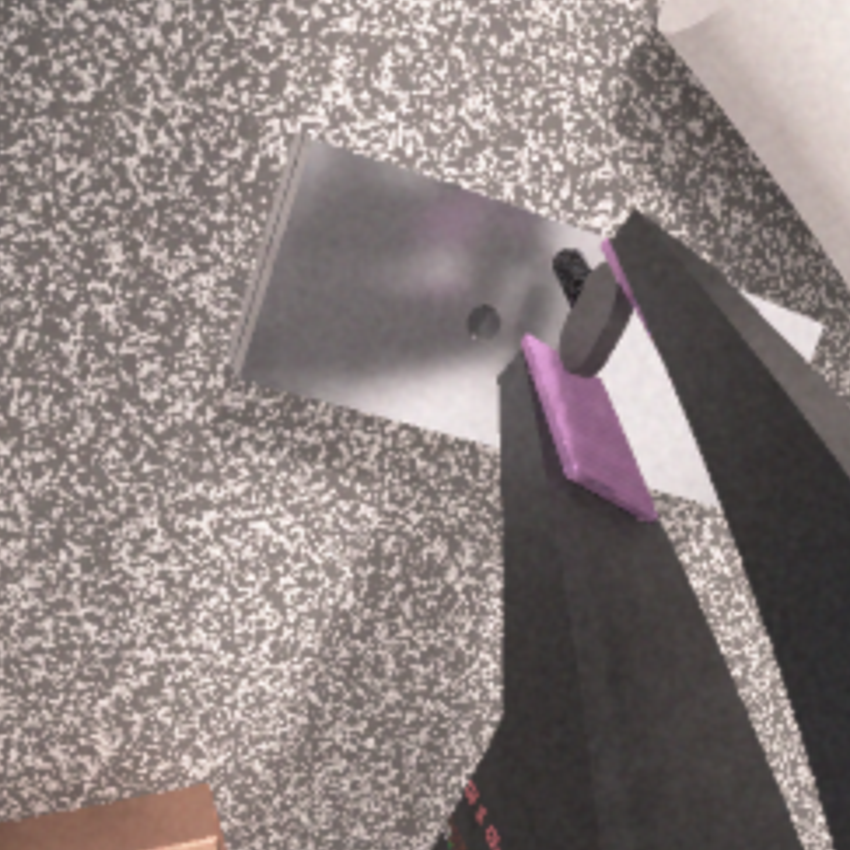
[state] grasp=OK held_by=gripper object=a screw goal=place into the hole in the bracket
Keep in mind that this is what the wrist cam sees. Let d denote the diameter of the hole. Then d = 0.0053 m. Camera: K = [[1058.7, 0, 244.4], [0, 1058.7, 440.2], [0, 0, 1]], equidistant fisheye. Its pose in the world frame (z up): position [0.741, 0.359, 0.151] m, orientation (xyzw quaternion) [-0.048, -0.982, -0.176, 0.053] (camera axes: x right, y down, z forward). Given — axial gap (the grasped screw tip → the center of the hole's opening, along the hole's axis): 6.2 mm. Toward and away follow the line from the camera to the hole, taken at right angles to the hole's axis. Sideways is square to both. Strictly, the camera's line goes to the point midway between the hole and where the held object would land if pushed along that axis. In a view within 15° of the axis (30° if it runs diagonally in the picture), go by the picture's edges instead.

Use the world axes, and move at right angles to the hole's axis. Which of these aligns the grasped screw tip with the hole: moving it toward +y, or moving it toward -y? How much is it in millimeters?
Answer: 9 mm +y
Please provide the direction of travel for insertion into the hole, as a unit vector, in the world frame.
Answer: [0.00, 0.00, -1.00]
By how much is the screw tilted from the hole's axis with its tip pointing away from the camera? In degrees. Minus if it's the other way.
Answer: 0
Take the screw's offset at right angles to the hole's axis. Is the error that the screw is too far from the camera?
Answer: Yes
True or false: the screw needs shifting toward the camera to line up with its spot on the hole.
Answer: True
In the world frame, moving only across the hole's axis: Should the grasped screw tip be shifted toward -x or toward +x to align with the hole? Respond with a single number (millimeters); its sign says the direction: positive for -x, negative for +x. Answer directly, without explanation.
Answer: -11
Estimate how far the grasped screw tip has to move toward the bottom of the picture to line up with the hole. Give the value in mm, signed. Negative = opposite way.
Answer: +14
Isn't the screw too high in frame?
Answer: Yes
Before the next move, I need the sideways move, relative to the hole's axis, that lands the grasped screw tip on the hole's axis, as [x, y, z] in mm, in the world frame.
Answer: [10.6, 9.4, 0.0]
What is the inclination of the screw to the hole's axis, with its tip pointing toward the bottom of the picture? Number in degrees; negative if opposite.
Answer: -18
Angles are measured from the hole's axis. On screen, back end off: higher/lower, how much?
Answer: Lower, 18°
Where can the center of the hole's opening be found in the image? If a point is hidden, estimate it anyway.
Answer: (484, 322)
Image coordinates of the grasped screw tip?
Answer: (568, 262)
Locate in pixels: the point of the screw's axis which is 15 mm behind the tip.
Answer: (594, 315)
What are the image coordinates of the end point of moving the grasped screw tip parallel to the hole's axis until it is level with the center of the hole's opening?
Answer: (551, 254)
